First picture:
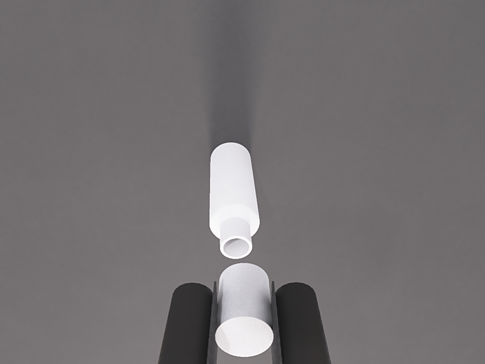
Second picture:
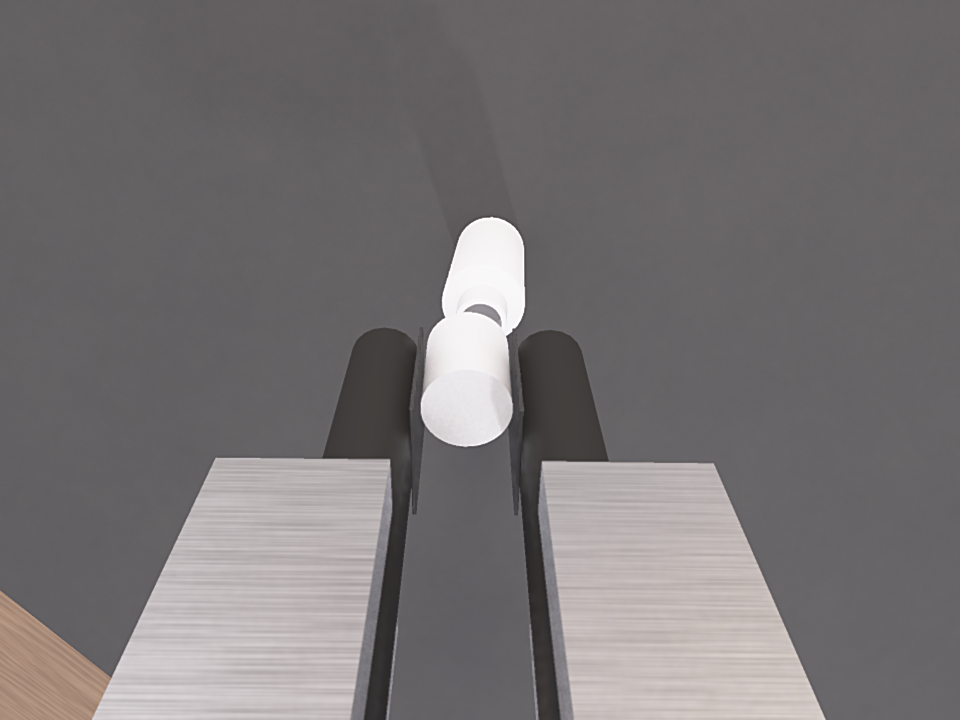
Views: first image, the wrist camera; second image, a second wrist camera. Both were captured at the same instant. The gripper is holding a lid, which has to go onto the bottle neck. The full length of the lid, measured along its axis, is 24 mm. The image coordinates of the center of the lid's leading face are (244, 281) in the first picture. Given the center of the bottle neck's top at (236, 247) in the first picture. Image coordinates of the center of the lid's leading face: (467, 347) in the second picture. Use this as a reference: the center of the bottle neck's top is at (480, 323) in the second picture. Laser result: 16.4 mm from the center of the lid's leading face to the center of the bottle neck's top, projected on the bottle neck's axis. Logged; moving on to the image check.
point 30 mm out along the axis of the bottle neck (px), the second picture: (473, 376)
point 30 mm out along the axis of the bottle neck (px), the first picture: (240, 313)
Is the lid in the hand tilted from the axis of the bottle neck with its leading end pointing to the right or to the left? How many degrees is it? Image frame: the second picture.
left, 4°
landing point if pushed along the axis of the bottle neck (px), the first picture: (241, 248)
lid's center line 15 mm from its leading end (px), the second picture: (467, 384)
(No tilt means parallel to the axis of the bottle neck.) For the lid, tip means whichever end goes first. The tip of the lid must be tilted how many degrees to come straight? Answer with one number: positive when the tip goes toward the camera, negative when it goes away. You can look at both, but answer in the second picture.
-6°
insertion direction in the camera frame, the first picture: [-0.06, -0.57, 0.82]
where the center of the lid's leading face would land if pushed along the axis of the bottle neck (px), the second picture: (471, 321)
